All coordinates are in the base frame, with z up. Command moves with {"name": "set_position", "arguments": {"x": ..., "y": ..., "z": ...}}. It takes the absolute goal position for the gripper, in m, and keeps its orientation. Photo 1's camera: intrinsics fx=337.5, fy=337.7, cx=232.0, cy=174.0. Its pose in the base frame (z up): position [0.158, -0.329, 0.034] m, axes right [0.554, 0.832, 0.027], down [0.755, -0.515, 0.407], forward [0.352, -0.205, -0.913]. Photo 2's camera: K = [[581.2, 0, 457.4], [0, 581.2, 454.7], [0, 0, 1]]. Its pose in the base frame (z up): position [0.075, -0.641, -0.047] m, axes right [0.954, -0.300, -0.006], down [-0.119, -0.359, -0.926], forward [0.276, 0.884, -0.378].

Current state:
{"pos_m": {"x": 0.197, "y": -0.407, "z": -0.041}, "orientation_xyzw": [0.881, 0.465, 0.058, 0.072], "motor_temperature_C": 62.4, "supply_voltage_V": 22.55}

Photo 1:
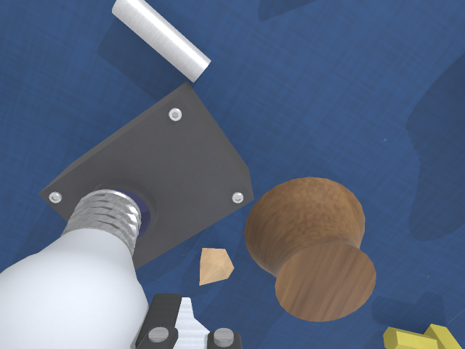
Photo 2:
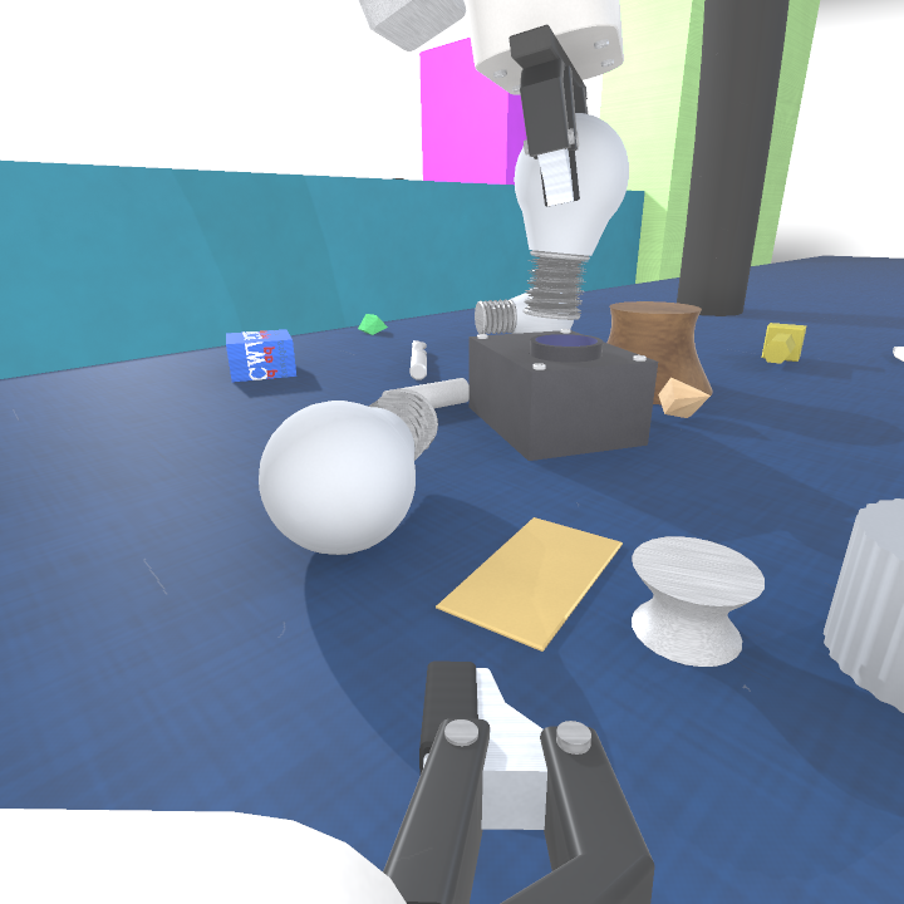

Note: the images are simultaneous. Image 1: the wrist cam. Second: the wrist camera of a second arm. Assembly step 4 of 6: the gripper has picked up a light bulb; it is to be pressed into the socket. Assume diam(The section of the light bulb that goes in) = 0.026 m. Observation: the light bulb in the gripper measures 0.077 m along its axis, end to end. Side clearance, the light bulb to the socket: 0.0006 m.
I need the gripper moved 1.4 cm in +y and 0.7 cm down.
{"name": "set_position", "arguments": {"x": 0.197, "y": -0.393, "z": -0.048}}
